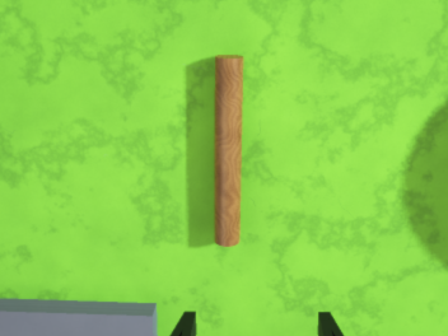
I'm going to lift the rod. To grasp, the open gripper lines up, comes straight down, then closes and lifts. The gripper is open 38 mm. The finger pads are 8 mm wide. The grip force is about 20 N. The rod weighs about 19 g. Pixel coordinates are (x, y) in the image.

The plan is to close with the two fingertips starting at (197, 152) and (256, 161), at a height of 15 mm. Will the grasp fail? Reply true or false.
true
